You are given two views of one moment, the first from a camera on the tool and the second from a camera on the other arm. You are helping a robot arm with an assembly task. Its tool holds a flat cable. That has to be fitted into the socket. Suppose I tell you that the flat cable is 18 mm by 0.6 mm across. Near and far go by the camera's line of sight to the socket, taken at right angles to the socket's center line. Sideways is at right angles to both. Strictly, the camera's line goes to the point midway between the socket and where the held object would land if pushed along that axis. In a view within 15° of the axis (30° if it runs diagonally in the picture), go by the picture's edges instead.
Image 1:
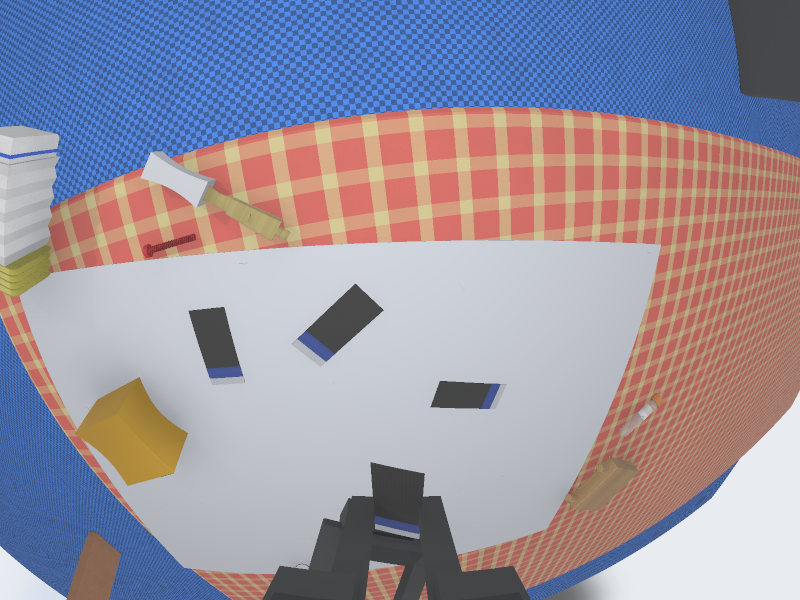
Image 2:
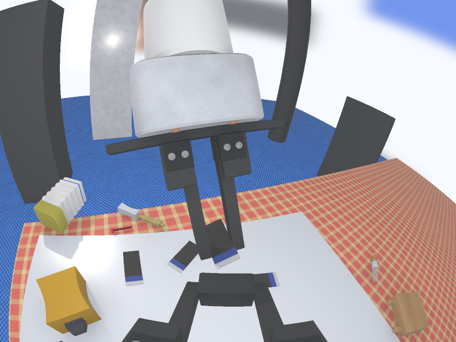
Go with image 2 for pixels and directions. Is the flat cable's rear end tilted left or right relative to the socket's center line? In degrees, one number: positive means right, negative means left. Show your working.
Tip at (228, 263)
30 mm back along its center line: (215, 232)
If it were straight, that would be at (228, 231)
The difference has a component of 13.9 px left
At about 1.29 px/mm, that's 13.9 / 1.29 = 10.8 mm
Its rear end leans asin(10.8 / 30) = 21° that way, so its tip points right
=> -21
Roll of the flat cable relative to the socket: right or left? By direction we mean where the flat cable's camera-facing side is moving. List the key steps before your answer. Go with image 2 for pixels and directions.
Across its tip, its midline runs from (216, 269) to (240, 258)
Matched to the socket, that would run from (216, 267) to (240, 259)
So it's rolled about 18° left
=> left
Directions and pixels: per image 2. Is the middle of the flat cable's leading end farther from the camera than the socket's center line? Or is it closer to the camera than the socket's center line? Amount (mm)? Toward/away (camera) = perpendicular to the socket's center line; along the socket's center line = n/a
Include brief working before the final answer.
Image 2: tip at (228, 263), socket at (229, 276)
Image 1: tip at (397, 533), socket at (392, 535)
Let g be the gap along the axis, d the offset away from image 2's camera, and s the offset to the right in image 2
s ≈ -0.9 mm
In image 2 it looks 8.7 mm out along the axis: 0.87 g - 0.5 d = 8.7
In image 1 it looks 1.7 mm out along the axis: 0.61 g + 0.69 d + 0.38 s = 1.7
Solving: g = 7.8 mm, d = -3.9 mm
=> closer, 3.9 mm
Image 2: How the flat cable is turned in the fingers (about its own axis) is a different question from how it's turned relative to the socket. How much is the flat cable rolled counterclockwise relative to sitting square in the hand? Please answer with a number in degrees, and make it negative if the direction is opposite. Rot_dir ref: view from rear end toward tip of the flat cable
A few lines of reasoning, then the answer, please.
Across its tip, its midline runs from (216, 269) to (240, 258)
Square in the fingers, that would run from (216, 267) to (240, 259)
So it's rolled about 16° clockwise
=> -16
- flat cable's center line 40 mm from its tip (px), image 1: (397, 470)
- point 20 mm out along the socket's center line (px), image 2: (230, 252)
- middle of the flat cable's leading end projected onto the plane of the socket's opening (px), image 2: (228, 273)
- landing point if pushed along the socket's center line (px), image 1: (390, 542)
